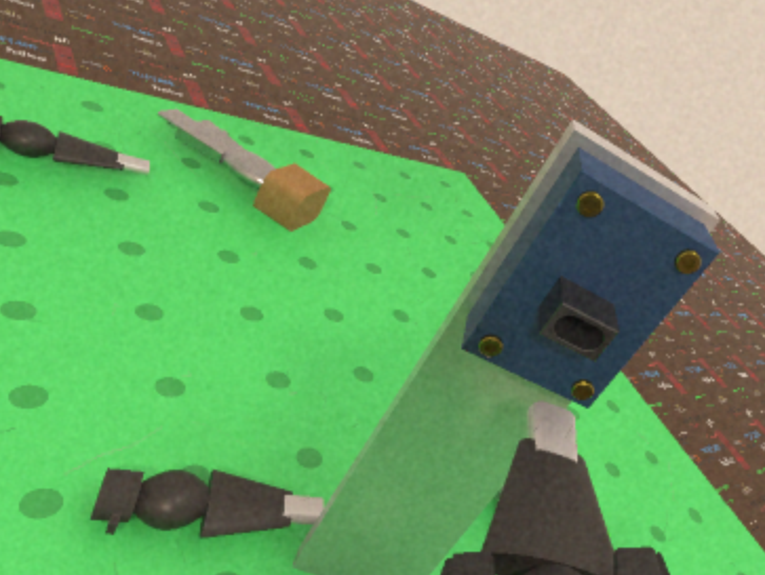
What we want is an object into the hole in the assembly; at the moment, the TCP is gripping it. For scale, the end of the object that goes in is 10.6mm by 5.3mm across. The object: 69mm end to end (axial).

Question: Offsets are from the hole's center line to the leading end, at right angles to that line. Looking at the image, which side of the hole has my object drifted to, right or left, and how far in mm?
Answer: Left, 7 mm

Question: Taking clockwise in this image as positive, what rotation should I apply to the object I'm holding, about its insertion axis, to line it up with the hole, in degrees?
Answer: +6°

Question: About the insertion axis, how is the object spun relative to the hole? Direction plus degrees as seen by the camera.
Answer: CCW 6°

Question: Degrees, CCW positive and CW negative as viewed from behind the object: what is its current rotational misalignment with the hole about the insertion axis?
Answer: 6°

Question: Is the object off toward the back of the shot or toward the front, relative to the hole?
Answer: Toward the back

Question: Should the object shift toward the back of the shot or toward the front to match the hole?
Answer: Toward the front

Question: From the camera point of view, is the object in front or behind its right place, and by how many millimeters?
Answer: Behind, 13 mm
